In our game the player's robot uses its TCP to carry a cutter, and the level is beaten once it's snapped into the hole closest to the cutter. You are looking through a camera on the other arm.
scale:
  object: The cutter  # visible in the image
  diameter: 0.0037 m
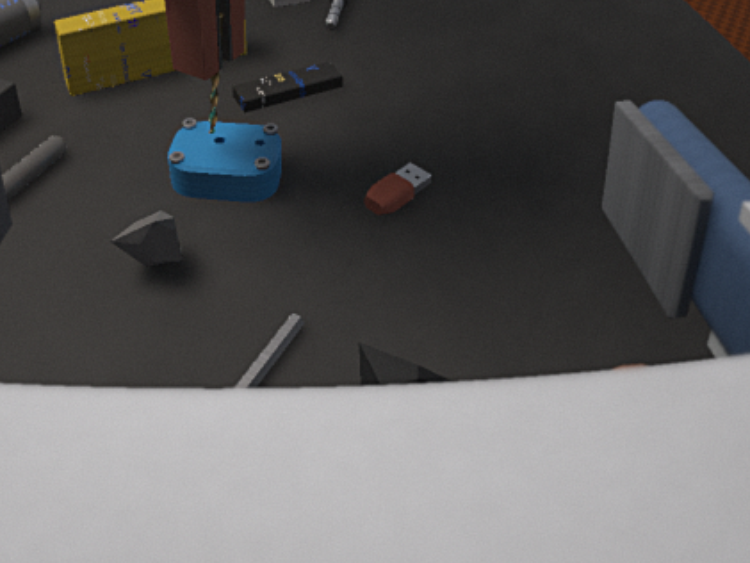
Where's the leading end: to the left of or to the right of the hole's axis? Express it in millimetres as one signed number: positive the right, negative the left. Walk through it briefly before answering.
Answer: Leading end at [212, 132], hole at [220, 139]
Gap along the axis ≈ 7.0 mm
Pushed straight in, it lands at [213, 145]
Its miss has a component of 7.2 px to the left
Scale that way ≈ 2.37 px/mm
Offset = 7.2 / 2.37 = 3.0 mm
Answer: -3.0

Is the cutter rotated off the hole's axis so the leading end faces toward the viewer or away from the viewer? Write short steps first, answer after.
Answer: Leading end at [212, 132]
20 mm back along its center line: [214, 90]
If it were straight, that would be at [208, 92]
The difference has a component of 1.9 px away from the viewer
At about 1.38 px/mm, that's 1.9 / 1.38 = 1.4 mm
Its top leans asin(1.4 / 20) = 4° that way, so its leading end points toward the viewer
Answer: Toward

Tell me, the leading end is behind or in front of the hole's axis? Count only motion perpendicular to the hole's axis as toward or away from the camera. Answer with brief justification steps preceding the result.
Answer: Leading end at [212, 132], hole at [220, 139]
Gap along the axis ≈ 7.0 mm
Pushed straight in, it lands at [213, 145]
Its miss has a component of 5.2 px toward the viewer
Scale that way ≈ 1.43 px/mm
Offset = 5.2 / 1.43 = 3.6 mm
Answer: In front

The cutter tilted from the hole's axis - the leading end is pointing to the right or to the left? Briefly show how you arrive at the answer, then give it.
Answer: Leading end at [212, 132]
20 mm back along its center line: [214, 90]
If it were straight, that would be at [208, 92]
The difference has a component of 5.6 px to the right
At about 2.49 px/mm, that's 5.6 / 2.49 = 2.2 mm
Its top leans asin(2.2 / 20) = 6° that way, so its leading end points to the left
Answer: Left
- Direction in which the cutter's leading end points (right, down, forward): [-0.11, 0.83, 0.54]
